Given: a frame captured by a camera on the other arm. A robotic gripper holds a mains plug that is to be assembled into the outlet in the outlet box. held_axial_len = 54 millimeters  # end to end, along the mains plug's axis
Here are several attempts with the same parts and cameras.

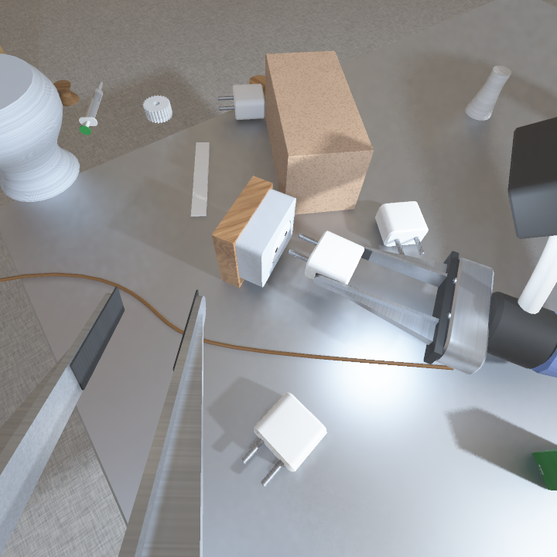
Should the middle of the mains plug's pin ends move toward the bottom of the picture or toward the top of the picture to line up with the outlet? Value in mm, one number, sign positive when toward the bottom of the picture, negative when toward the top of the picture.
3.2

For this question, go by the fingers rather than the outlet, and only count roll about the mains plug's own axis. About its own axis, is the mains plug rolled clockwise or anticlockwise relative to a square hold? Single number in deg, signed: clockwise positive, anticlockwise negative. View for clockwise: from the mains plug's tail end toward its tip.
-4

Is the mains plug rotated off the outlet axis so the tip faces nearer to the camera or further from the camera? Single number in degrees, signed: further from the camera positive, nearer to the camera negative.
1

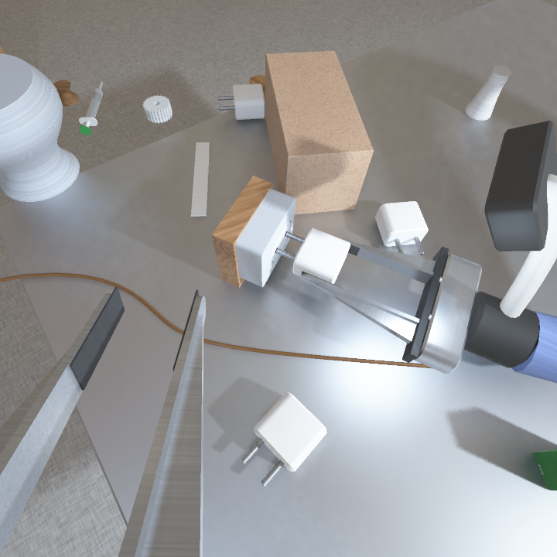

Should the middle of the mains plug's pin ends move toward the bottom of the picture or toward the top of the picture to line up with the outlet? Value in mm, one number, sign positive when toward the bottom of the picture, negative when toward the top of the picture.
-0.1

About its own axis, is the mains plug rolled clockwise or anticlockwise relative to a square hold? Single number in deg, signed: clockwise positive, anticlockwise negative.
3

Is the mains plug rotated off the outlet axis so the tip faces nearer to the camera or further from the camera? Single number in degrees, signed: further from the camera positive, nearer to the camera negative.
0

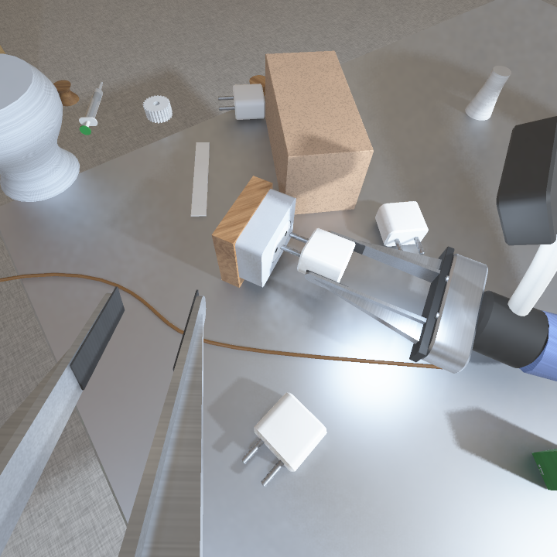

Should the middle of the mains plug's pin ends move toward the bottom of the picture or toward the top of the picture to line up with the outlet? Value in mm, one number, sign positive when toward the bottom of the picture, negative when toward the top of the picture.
2.5

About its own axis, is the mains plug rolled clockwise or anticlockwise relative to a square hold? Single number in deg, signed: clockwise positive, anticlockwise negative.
16

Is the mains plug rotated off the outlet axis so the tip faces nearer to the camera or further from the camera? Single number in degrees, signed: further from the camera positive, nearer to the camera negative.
0

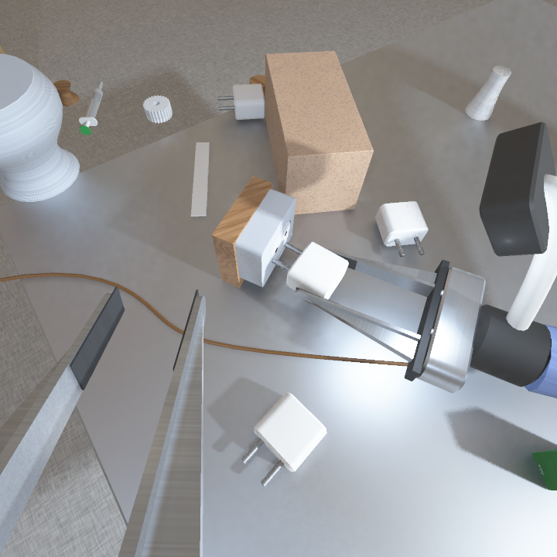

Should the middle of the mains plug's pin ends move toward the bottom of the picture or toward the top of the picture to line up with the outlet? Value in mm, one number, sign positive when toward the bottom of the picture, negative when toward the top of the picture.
-8.4

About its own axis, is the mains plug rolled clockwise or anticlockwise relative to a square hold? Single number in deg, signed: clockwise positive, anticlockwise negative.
-1

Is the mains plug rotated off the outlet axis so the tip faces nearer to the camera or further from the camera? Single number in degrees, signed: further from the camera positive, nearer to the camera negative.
4

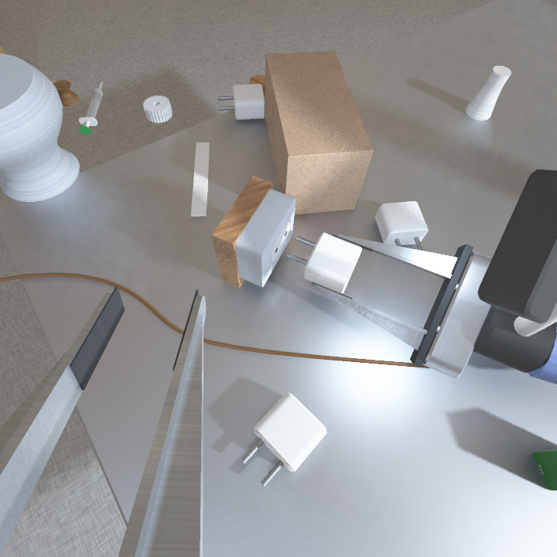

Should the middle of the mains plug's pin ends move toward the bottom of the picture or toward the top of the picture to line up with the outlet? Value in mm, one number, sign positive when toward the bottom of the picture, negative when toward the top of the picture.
-0.2

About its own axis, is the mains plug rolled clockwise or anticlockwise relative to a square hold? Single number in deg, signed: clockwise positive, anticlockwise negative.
30

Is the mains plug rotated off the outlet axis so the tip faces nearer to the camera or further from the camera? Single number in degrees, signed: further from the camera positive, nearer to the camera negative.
0

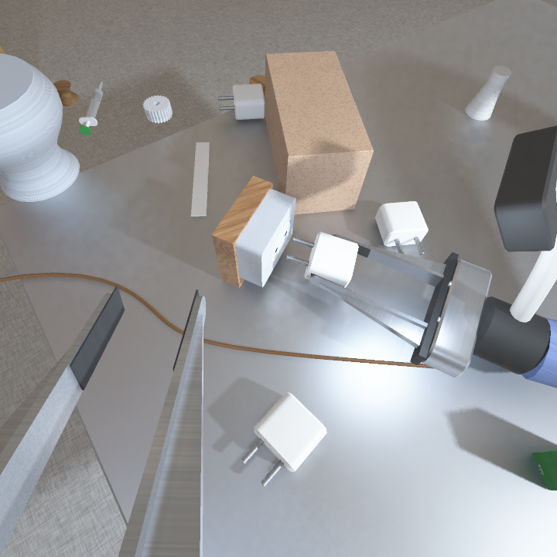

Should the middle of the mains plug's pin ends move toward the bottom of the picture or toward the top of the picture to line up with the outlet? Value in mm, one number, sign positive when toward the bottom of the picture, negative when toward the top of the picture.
-1.8

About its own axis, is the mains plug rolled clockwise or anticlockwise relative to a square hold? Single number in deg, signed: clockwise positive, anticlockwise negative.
1

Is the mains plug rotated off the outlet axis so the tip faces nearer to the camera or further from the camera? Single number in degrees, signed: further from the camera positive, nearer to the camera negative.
-10

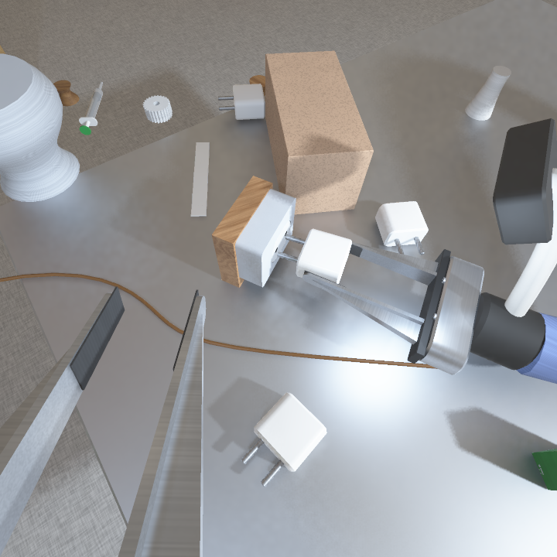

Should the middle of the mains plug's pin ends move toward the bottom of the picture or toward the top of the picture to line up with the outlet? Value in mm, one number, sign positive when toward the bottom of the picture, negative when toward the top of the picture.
-2.4

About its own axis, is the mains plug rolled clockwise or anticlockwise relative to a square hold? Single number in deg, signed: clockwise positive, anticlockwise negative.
-1

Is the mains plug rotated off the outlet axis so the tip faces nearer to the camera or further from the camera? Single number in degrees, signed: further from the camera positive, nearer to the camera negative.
0

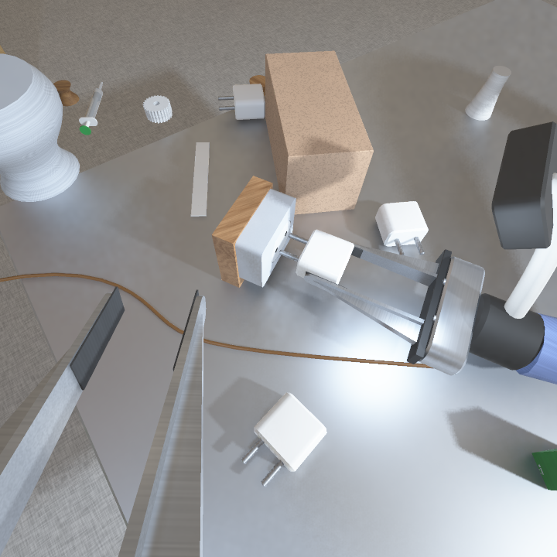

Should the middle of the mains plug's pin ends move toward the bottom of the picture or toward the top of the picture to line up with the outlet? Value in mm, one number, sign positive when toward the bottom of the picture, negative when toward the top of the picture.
0.0

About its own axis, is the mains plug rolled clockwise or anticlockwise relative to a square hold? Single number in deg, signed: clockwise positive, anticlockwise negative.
0

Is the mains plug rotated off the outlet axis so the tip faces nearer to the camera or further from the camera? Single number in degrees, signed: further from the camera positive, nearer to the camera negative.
0
